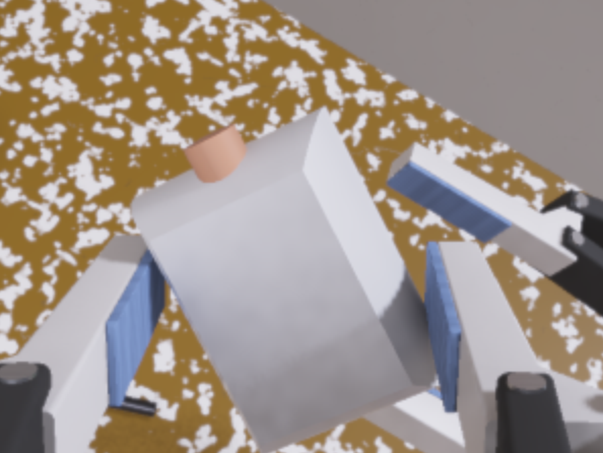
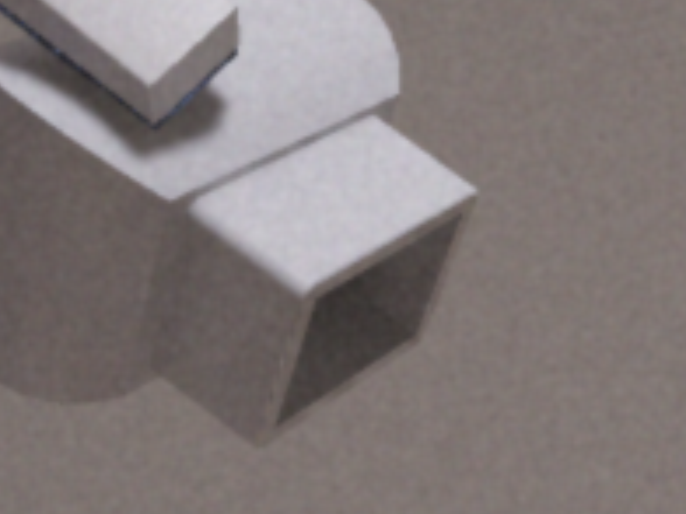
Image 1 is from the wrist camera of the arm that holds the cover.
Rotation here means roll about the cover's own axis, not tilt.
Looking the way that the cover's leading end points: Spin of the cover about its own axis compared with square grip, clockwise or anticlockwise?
Anticlockwise
